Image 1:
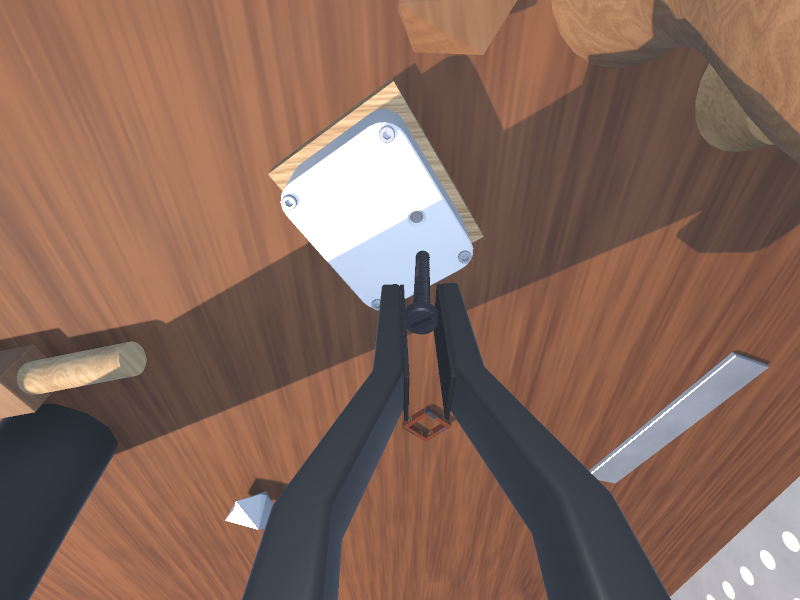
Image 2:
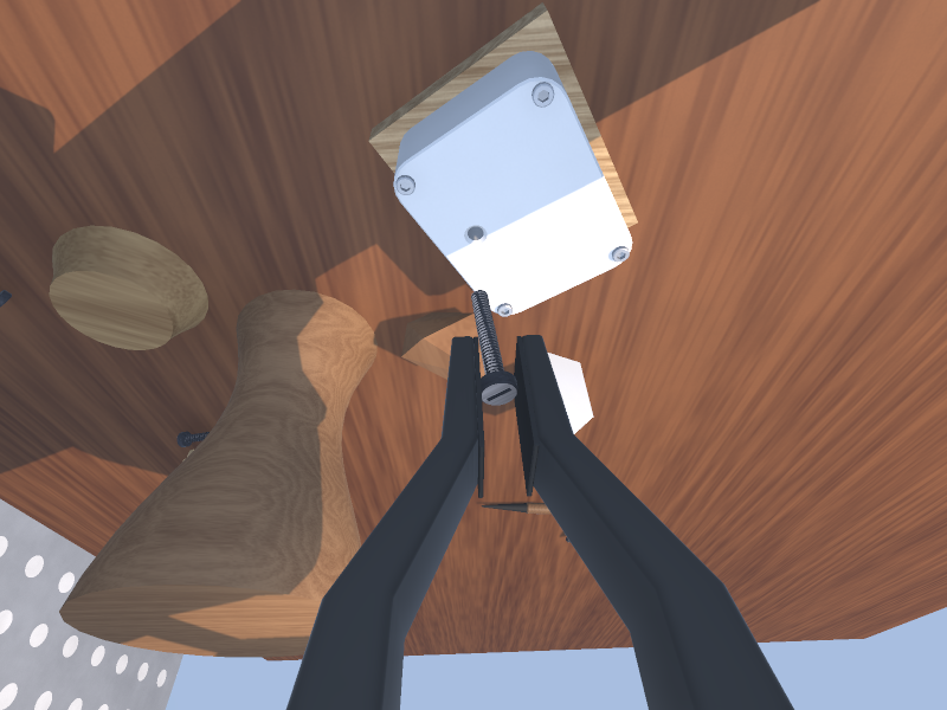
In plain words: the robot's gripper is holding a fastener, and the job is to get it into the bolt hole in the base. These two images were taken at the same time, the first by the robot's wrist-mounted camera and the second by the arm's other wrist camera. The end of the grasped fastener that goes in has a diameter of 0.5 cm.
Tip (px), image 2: (479, 296)
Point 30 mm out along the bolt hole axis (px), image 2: (479, 293)

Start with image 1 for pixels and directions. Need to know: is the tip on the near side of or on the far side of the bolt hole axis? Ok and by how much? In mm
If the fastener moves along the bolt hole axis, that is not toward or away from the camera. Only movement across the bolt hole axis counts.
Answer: 0.0 mm

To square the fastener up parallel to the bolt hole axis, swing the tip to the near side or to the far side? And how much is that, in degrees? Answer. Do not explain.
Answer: Near side, 1°

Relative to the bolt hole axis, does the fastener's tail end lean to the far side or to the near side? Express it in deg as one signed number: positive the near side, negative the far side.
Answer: 1

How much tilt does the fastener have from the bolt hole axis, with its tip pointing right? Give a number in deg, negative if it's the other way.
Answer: 5

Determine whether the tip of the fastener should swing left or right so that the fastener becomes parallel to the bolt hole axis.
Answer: Left
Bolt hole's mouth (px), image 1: (416, 218)
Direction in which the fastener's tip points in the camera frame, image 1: [0.06, -0.59, 0.81]
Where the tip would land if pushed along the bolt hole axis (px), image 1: (416, 218)
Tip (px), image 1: (422, 256)
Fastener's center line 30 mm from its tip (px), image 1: (421, 308)
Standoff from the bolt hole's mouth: 31.3 mm
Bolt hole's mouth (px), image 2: (475, 235)
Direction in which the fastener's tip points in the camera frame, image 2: [-0.12, -0.73, 0.67]
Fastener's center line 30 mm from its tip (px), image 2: (495, 374)
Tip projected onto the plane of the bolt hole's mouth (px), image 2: (475, 235)

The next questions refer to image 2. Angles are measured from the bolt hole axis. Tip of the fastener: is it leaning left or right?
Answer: Left.

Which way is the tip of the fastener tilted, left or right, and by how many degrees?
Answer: Left, 5 degrees
